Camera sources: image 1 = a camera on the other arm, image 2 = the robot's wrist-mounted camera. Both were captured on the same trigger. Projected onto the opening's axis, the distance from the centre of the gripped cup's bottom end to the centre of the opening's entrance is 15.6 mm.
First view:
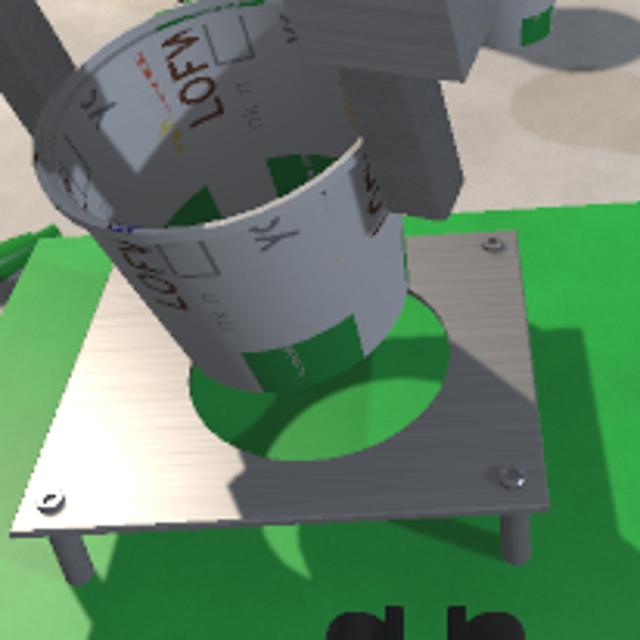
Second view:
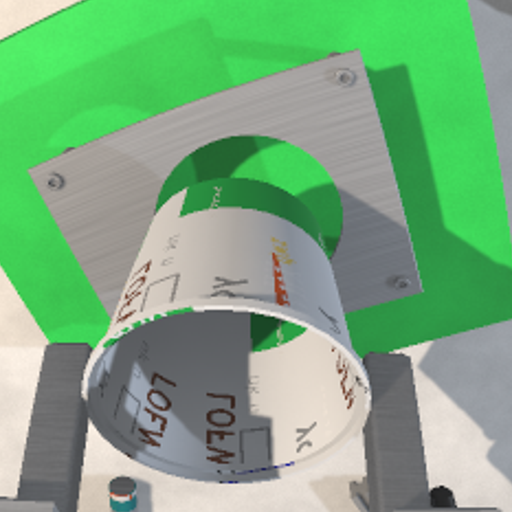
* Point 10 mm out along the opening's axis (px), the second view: (248, 241)
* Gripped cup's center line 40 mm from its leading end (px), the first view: (228, 133)
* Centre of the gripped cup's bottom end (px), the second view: (235, 251)
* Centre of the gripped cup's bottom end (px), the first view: (292, 291)
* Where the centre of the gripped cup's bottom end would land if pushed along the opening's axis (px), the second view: (236, 223)

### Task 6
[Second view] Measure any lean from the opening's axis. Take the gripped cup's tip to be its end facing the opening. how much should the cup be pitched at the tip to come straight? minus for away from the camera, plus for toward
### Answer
-11.3°
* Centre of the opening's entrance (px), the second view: (248, 223)
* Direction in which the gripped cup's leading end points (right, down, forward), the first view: [0.17, 0.72, 0.67]
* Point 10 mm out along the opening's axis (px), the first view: (312, 317)
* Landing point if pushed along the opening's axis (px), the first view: (304, 353)
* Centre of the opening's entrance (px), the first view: (319, 357)
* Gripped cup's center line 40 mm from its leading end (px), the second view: (227, 378)
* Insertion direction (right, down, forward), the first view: [0.08, 0.84, 0.54]

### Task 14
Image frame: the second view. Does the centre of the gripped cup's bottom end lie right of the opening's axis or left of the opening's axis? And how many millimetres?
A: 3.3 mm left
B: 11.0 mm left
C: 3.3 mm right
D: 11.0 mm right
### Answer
A

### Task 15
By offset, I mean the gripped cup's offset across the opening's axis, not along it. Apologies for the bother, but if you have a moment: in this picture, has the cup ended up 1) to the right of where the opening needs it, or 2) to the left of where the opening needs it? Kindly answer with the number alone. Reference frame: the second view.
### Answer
2

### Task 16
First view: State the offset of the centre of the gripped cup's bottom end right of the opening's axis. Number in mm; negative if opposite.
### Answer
-2.8
